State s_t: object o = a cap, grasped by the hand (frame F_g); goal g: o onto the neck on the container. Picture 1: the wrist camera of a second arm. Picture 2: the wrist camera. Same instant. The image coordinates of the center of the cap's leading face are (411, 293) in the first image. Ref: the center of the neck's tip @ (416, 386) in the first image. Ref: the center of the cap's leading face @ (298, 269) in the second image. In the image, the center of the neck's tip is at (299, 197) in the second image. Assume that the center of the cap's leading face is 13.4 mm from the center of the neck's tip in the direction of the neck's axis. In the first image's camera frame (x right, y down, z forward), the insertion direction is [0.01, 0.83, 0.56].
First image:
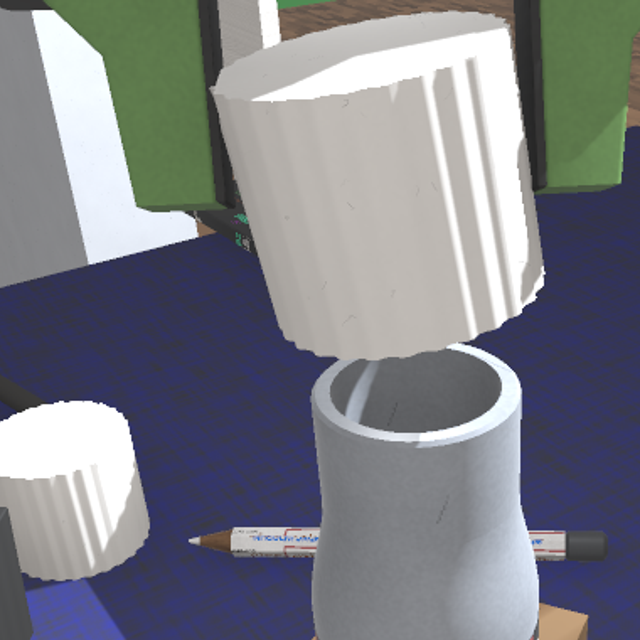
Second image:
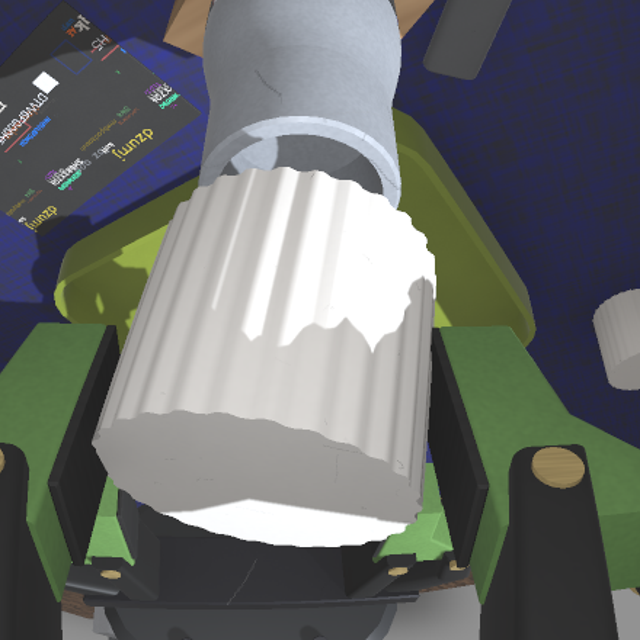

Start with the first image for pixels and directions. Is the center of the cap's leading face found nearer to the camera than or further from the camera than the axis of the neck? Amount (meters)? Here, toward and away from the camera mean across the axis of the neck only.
Further, 0.0007 m
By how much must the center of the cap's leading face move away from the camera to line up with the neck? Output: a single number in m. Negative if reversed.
-0.0007
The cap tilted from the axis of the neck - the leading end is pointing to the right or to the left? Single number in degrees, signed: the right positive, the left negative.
8.7
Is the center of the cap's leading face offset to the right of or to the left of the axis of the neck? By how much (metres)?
Left, 0.0001 m
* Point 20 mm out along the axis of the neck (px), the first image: (409, 247)
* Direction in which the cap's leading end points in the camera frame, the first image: [0.16, 0.82, 0.54]
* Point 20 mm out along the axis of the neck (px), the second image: (298, 315)
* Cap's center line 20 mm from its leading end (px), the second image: (270, 408)
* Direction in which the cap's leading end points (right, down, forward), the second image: [0.13, -0.78, 0.62]
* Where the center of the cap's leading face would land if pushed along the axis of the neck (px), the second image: (299, 193)
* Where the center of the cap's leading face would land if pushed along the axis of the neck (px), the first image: (415, 384)
